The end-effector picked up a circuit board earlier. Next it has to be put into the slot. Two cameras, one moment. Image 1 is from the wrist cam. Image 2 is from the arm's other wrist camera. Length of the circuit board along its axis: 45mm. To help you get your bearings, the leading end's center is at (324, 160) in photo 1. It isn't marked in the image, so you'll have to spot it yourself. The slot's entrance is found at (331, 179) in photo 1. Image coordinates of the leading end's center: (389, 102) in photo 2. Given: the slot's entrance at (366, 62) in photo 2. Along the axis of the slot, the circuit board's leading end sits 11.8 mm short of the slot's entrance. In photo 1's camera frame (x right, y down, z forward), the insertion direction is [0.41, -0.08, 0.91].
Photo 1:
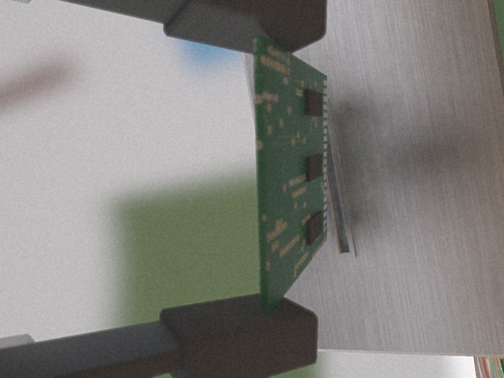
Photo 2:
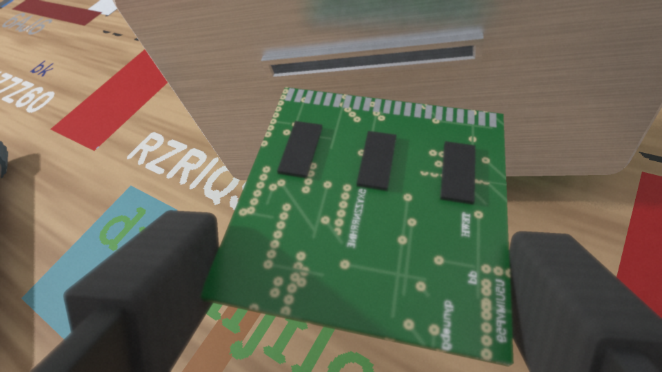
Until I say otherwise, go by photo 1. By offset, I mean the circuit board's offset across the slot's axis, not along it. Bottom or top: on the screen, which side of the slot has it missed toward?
top

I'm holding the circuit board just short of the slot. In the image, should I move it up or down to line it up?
down

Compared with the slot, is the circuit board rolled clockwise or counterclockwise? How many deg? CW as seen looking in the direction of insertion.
clockwise, 11°

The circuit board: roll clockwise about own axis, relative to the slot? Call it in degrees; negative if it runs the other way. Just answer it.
+11

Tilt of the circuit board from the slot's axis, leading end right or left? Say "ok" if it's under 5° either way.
ok

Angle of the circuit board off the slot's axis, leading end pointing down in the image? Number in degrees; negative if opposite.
-4

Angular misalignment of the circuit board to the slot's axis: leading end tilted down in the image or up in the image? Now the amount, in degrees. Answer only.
up, 4°
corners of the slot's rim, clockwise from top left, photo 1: (315, 107), (323, 104), (348, 252), (340, 253)
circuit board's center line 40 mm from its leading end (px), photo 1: (272, 179)
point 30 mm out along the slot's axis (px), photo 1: (303, 187)
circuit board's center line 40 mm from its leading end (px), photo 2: (353, 293)
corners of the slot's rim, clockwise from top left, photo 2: (270, 66), (473, 46), (473, 57), (273, 75)
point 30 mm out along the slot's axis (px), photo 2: (350, 169)
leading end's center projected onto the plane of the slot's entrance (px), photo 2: (392, 64)
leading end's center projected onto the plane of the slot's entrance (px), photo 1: (333, 160)
